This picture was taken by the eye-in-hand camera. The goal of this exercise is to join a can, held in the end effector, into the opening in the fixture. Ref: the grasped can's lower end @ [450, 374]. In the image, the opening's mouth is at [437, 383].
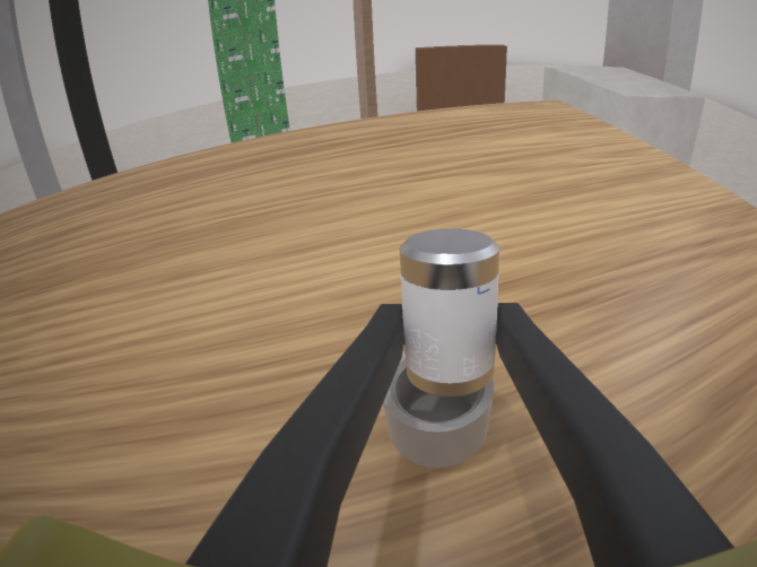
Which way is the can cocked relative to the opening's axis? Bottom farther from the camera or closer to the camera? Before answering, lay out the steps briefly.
If it were straight, the can would be seen about 39° from end-on
It's seen about 55° from end-on
Its top leans 55 - 39 = 16° farther from the camera, so its bottom points closer to the camera
Answer: closer
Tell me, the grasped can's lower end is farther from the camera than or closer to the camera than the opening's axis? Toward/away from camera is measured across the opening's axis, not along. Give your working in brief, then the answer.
Bottom at [450, 374], opening at [437, 383]
Gap along the axis ≈ 10.7 mm
Pushed straight in, it lands at [450, 392]
Its miss has a component of 8.7 px closer to the camera
Scale that way ≈ 2.18 px/mm
Offset = 8.7 / 2.18 = 4.0 mm
Answer: closer
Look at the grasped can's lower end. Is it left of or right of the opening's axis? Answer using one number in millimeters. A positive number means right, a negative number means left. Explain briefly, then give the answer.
Bottom at [450, 374], opening at [437, 383]
Gap along the axis ≈ 10.7 mm
Pushed straight in, it lands at [450, 392]
Its miss has a component of 13.0 px right
Scale that way ≈ 2.77 px/mm
Offset = 13.0 / 2.77 = 4.7 mm
Answer: 4.7
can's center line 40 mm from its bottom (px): [449, 264]
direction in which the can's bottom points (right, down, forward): [0.02, 0.94, 0.33]
